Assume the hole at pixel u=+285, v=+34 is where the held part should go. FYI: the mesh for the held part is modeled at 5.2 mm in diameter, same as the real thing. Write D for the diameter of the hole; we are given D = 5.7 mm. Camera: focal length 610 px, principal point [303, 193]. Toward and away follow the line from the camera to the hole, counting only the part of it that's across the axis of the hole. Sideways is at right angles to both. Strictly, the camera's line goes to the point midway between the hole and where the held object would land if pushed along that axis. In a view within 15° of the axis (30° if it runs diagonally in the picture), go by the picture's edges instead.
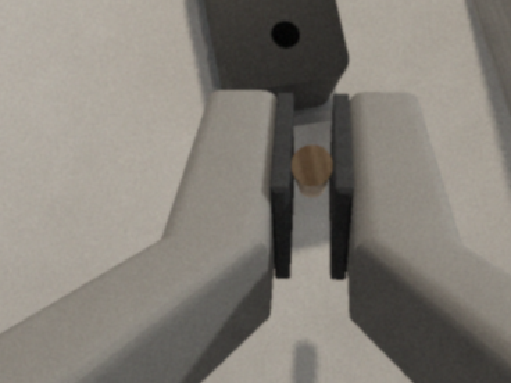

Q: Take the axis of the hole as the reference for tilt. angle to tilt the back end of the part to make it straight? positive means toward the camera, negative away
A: -9°
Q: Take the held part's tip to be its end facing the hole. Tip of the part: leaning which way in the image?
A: Right
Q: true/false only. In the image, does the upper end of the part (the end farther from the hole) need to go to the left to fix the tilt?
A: false
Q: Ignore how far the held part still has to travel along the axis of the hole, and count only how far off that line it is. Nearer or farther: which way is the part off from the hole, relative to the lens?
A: Nearer
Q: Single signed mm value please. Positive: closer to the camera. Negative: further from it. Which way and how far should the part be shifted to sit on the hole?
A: -25.0
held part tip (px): [311, 183]
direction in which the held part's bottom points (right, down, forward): [0.01, 0.05, 1.00]
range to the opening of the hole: 12.2 cm
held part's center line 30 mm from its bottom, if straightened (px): [346, 145]
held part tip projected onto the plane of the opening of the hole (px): [310, 185]
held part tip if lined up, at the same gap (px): [286, 31]
